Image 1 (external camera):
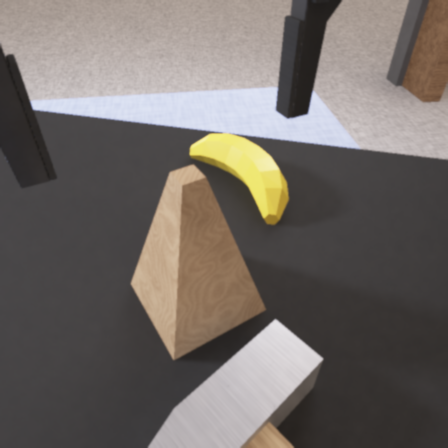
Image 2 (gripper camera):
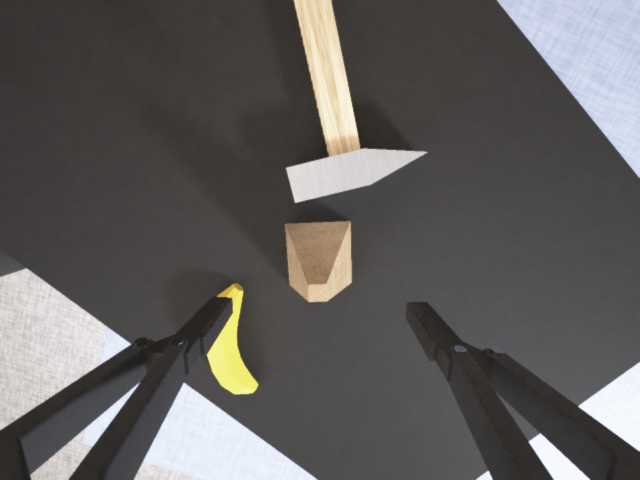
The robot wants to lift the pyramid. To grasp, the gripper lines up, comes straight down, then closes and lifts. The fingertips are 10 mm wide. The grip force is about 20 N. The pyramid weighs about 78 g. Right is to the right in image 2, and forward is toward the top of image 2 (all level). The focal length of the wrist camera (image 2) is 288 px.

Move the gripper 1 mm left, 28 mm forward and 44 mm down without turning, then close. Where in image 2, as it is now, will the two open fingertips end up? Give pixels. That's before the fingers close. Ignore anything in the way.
(248, 240) and (390, 244)

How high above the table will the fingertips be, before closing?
61 mm

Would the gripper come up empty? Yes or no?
Yes

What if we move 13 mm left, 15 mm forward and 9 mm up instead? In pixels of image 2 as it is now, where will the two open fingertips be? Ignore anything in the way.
(202, 287) and (389, 292)

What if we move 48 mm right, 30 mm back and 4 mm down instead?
(315, 346) and (478, 350)

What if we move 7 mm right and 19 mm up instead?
(236, 321) and (430, 326)

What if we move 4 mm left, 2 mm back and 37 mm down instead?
(243, 284) and (384, 287)

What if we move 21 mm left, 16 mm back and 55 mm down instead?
(229, 291) and (357, 295)

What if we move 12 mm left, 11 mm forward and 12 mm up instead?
(202, 296) and (391, 301)

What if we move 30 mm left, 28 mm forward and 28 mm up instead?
(148, 278) and (363, 283)

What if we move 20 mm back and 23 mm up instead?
(222, 360) and (415, 365)
